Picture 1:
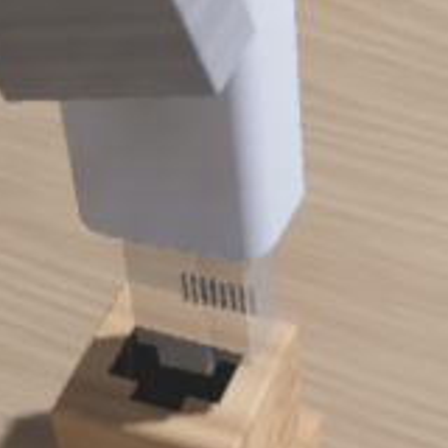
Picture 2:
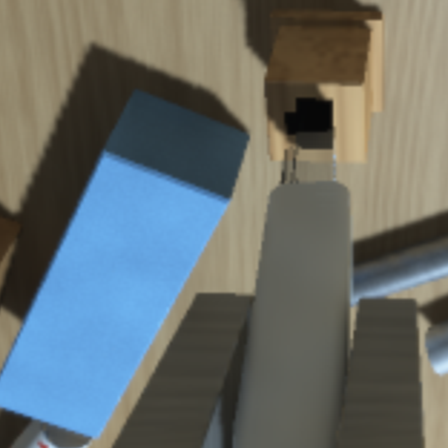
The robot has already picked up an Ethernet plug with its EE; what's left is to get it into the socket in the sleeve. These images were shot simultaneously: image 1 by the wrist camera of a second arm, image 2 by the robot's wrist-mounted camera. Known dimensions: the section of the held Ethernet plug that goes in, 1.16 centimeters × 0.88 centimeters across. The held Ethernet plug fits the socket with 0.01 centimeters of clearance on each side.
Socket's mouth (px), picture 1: [176, 364]
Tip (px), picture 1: [207, 333]
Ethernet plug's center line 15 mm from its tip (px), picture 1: [192, 207]
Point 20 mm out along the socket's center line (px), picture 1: [158, 215]
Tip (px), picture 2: [316, 157]
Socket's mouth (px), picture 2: [315, 124]
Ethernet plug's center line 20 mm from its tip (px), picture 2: [309, 250]
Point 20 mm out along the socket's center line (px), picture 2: [295, 216]
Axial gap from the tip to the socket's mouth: 0.47 cm
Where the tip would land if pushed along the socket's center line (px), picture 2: [320, 138]
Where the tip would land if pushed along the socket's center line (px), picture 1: [210, 366]
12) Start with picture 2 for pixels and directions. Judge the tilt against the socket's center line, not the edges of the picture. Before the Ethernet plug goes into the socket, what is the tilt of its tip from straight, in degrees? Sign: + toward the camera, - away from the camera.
-4.8°
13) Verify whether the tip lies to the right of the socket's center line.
Yes
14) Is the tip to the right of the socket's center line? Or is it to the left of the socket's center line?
Right
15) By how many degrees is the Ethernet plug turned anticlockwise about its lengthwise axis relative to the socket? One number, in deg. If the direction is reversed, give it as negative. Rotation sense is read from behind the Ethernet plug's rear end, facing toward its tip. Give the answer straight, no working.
0.2
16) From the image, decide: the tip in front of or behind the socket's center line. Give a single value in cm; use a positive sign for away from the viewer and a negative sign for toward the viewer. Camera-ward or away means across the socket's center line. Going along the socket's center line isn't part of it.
0.30
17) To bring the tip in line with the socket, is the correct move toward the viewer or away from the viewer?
Toward
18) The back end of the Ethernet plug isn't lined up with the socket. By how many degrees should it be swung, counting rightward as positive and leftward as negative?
-4.6°
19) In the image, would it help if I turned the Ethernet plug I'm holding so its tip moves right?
Yes
